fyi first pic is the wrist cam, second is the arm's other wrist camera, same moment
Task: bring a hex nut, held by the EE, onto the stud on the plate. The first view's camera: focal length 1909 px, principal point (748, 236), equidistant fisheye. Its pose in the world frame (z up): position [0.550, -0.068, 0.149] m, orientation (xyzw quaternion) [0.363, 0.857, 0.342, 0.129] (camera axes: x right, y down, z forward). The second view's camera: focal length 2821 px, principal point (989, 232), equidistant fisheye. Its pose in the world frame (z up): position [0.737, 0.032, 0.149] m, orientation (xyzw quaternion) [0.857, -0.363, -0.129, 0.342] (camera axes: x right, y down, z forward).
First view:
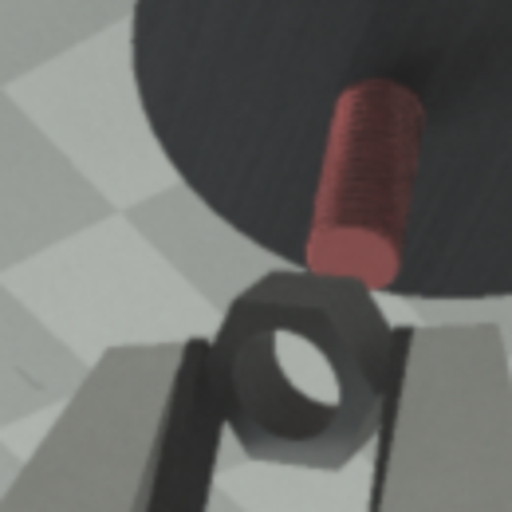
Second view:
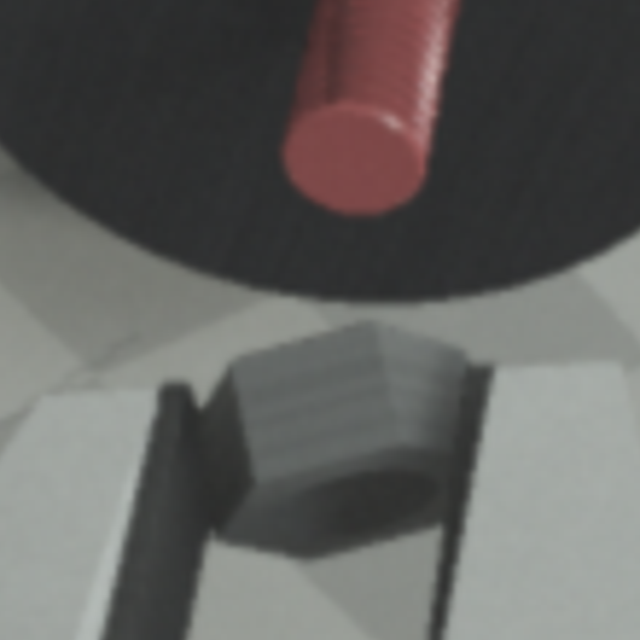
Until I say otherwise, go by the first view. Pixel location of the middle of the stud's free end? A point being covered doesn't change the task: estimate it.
(353, 260)
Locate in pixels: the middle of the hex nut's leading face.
(325, 351)
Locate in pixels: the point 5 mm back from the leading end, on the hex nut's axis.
(296, 376)
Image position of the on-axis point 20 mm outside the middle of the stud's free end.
(321, 445)
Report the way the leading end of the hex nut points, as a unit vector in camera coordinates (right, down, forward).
[0.24, -0.32, 0.92]
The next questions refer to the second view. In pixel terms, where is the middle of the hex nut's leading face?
(326, 383)
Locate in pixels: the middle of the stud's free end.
(352, 162)
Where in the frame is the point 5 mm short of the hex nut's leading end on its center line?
(346, 472)
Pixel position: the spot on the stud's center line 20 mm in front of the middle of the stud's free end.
(296, 436)
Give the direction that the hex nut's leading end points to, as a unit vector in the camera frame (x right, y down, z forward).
[-0.29, -0.88, 0.38]
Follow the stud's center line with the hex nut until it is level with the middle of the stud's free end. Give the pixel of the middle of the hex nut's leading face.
(361, 206)
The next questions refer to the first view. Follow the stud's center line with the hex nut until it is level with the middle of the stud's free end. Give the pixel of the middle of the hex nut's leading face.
(347, 231)
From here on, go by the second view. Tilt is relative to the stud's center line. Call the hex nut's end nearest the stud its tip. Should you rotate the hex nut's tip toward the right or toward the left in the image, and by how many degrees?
Toward the right, 22°
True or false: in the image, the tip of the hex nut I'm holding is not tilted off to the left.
False
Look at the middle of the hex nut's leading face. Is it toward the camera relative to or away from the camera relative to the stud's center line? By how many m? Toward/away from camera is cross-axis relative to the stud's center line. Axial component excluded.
0.003 m away
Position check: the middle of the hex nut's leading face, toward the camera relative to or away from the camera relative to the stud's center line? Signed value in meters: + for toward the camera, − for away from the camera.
-0.003
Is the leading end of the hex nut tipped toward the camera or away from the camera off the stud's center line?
toward
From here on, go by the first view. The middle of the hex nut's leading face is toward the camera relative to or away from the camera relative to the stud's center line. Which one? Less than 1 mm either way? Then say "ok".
toward
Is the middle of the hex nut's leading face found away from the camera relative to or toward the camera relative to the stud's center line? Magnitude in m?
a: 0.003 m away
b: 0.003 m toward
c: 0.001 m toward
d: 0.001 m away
b
